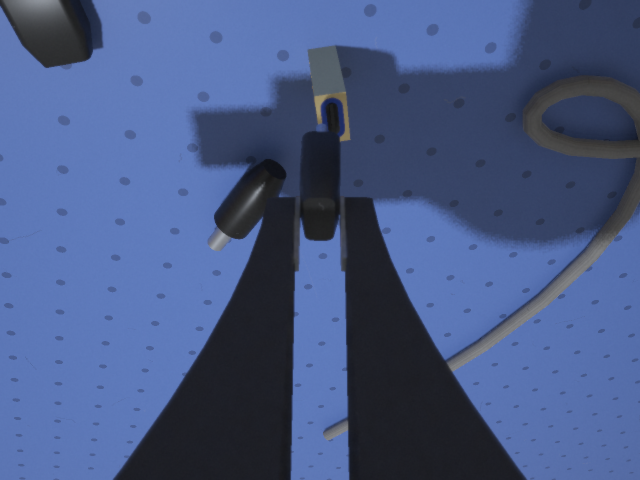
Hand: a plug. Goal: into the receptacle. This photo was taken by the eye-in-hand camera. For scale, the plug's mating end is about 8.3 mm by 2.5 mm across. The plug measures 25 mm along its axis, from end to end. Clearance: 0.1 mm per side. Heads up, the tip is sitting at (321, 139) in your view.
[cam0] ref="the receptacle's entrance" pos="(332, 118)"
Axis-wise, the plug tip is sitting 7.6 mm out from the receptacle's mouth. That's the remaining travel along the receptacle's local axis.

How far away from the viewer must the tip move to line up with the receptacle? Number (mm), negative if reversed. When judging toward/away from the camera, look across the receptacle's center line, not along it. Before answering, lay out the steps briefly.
Tip at (321, 139), receptacle at (332, 118)
Gap along the axis ≈ 7.6 mm
Pushed straight in, it lands at (318, 119)
Its miss has a component of 2.1 px toward the viewer
Scale that way ≈ 3.78 px/mm
Offset = 2.1 / 3.78 = 0.6 mm
=> 0.6
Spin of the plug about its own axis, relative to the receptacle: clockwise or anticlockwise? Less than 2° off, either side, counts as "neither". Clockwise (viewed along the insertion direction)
Clockwise
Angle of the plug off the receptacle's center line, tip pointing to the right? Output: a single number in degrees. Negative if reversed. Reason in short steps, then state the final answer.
Tip at (321, 139)
20 mm back along its center line: (319, 201)
If it were straight, that would be at (330, 200)
The difference has a component of 11.3 px to the left
At about 5.23 px/mm, that's 11.3 / 5.23 = 2.2 mm
Its tail end leans asin(2.2 / 20) = 6° that way, so its tip points to the right
=> 6
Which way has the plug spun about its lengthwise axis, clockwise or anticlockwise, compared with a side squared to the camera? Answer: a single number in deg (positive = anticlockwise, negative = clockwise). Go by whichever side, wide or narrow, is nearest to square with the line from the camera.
1
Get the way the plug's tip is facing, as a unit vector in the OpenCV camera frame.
[0.02, -0.73, 0.68]
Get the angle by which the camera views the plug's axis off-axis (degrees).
36°
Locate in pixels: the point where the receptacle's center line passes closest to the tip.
(336, 138)
